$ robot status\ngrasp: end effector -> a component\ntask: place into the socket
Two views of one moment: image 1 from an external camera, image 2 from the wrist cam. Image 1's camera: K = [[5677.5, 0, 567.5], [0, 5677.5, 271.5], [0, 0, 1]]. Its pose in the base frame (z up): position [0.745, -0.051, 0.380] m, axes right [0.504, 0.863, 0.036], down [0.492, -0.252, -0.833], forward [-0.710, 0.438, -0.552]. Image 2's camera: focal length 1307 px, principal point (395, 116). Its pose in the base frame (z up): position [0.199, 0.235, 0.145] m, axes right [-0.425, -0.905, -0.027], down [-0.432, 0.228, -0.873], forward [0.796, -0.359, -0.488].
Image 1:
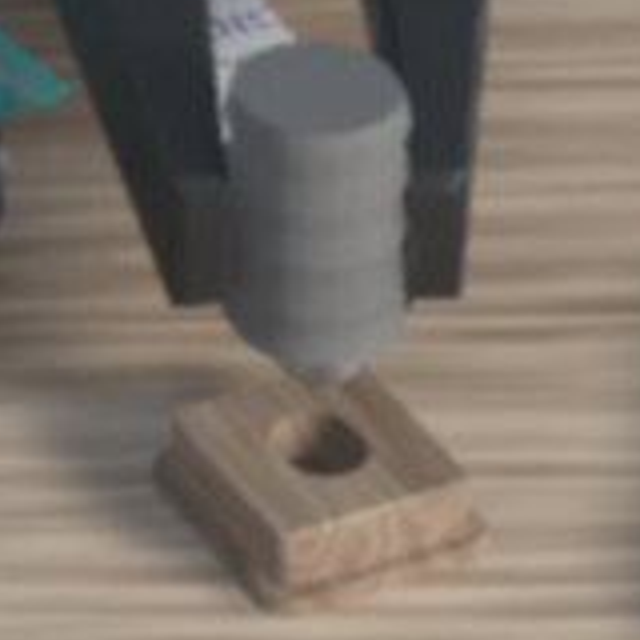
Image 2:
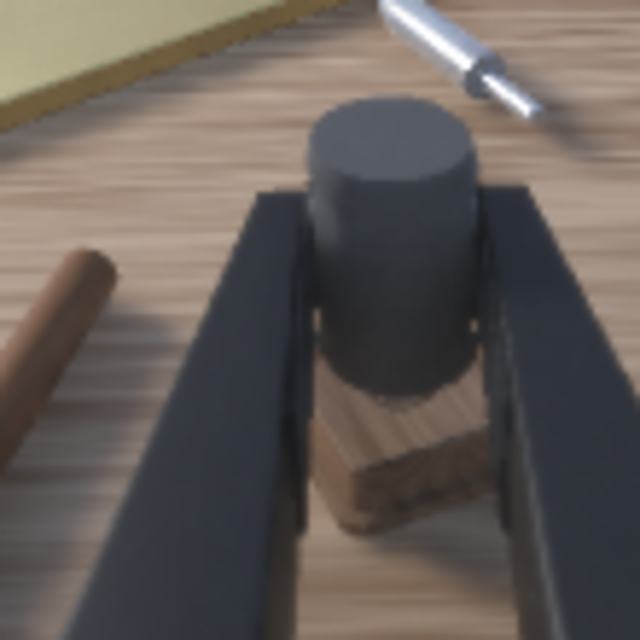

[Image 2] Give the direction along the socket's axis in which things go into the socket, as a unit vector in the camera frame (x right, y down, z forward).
[0.03, 0.87, 0.49]
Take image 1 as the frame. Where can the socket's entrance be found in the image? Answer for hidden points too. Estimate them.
(319, 444)
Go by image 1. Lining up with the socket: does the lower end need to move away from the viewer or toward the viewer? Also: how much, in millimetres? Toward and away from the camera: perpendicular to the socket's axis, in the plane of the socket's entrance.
7.2 mm toward
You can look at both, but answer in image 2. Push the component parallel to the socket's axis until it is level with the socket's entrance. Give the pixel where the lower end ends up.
(399, 416)
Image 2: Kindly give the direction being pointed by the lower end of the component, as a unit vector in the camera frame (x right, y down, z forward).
[0.03, 0.87, 0.49]
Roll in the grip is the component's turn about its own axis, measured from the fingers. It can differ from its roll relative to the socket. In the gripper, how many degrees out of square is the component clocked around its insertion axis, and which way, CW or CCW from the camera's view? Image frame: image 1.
24.0° CCW
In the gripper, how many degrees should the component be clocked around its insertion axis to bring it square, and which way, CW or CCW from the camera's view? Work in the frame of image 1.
24.0° CW
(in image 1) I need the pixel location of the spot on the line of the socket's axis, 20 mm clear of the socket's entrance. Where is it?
(322, 286)
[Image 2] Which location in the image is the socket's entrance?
(396, 377)
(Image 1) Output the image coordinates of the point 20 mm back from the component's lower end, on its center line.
(315, 198)
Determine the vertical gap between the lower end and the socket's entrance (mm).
6.1
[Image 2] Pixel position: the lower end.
(398, 378)
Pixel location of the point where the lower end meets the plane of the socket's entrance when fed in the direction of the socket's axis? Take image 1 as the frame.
(312, 405)
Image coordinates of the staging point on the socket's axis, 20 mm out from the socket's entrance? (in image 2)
(392, 248)
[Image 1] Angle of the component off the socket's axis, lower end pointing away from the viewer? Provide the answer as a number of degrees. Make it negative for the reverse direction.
0.0
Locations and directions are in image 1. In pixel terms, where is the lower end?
(313, 357)
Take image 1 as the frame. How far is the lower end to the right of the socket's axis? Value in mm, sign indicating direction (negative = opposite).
-0.8
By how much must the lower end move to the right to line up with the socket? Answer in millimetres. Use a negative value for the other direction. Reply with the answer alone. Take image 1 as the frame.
0.8
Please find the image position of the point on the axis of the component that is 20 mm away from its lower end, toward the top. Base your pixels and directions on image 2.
(393, 240)
